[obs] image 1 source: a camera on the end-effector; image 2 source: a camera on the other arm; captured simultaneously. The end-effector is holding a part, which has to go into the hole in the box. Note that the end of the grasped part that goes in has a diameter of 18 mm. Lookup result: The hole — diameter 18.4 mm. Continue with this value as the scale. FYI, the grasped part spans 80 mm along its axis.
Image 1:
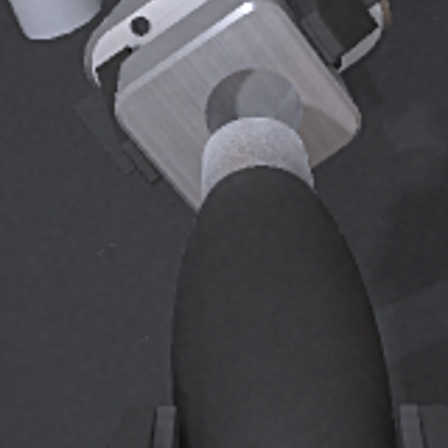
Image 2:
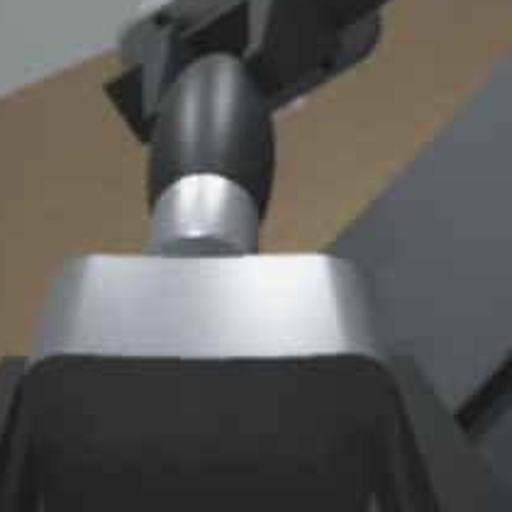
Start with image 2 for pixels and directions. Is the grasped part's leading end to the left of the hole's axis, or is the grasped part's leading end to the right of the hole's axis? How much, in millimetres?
right, 1.9 mm

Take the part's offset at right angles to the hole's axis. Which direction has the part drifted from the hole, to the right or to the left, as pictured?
It has drifted to the right.

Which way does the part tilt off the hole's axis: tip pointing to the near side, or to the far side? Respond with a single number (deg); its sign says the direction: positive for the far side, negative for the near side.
0

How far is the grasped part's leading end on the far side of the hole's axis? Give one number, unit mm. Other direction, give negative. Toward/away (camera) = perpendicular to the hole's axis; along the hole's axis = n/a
-0.2
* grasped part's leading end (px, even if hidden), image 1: (254, 161)
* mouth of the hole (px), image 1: (253, 113)
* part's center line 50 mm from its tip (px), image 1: (276, 352)
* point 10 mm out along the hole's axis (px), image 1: (259, 135)
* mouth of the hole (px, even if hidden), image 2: (184, 365)
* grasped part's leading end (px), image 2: (199, 282)
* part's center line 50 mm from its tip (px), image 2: (213, 140)
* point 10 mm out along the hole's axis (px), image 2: (185, 318)
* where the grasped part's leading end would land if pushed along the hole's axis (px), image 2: (198, 364)
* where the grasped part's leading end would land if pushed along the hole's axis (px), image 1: (245, 118)

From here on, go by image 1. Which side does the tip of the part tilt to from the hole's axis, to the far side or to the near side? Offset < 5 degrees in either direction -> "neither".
neither
